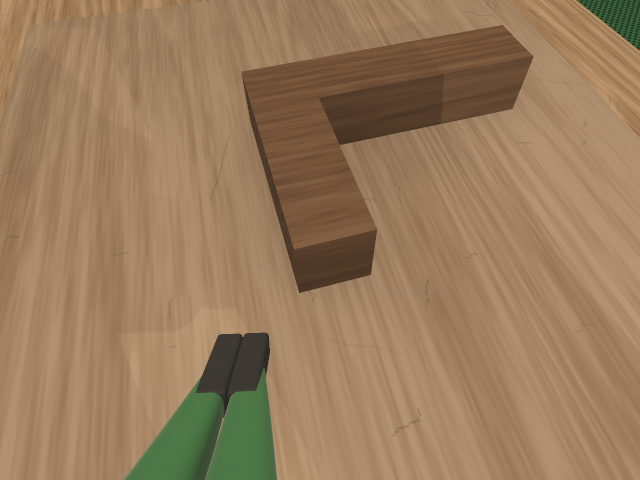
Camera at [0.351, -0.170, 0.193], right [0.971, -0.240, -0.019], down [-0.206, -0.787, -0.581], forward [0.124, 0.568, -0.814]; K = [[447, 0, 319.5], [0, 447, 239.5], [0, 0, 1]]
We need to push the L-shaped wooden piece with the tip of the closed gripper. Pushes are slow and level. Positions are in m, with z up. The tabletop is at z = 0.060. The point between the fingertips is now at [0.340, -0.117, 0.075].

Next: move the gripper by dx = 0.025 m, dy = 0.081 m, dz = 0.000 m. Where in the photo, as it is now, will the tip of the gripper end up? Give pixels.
[278, 138]

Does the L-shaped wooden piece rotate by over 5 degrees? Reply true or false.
false
